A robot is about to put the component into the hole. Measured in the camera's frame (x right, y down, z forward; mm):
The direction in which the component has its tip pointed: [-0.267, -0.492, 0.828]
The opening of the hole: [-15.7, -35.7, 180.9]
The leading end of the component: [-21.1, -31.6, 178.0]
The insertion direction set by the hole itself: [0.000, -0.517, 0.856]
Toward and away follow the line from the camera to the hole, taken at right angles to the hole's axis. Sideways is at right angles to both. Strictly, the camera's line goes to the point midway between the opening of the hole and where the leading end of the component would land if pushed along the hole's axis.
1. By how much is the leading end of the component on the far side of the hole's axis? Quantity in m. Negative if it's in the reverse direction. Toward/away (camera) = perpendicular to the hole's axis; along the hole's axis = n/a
0.003
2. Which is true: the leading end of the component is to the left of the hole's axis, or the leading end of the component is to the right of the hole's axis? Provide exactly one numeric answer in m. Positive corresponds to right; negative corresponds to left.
-0.005
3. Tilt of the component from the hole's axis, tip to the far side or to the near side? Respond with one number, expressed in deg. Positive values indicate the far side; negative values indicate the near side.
5
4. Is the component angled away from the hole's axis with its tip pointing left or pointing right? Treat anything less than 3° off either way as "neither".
left
